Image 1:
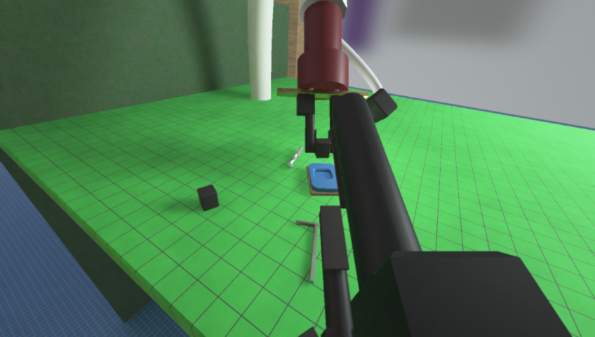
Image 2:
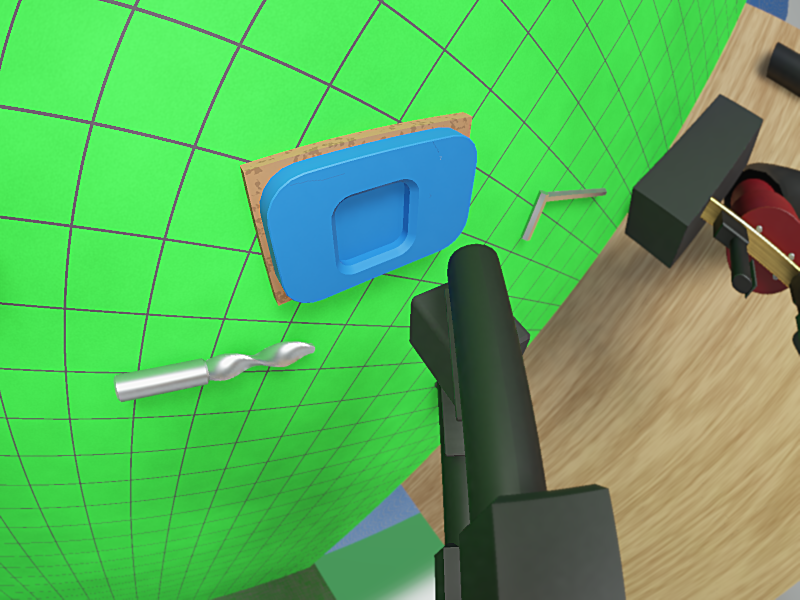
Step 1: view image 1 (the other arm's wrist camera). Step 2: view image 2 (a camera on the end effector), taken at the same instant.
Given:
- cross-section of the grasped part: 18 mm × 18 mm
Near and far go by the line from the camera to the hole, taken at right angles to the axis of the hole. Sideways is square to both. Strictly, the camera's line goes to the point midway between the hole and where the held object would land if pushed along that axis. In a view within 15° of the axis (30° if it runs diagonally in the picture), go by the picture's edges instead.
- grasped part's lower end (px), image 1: [321, 155]
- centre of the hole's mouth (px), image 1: [322, 173]
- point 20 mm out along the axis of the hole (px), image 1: [324, 161]
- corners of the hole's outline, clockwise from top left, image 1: [313, 169], [329, 169], [332, 178], [315, 178]
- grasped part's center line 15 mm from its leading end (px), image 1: [322, 145]
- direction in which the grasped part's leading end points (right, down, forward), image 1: [-0.05, 0.88, 0.47]
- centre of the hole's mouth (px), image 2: [377, 228]
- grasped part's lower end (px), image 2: [439, 307]
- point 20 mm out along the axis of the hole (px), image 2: [417, 269]
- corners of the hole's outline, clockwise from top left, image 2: [336, 205], [414, 181], [410, 246], [343, 273]
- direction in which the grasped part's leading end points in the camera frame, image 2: [-0.49, -0.66, 0.58]
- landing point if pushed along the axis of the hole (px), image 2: [378, 242]
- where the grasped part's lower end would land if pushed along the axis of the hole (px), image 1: [319, 173]

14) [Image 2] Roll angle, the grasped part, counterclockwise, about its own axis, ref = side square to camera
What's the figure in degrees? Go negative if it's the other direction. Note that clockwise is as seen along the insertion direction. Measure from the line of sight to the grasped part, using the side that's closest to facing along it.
-28

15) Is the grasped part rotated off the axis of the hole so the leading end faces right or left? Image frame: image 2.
right

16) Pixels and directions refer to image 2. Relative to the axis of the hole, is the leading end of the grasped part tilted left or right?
right

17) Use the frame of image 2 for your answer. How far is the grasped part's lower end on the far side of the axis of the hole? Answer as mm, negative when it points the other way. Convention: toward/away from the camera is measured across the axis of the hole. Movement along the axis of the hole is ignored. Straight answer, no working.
5

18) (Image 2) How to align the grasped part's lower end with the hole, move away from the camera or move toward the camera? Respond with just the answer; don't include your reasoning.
toward
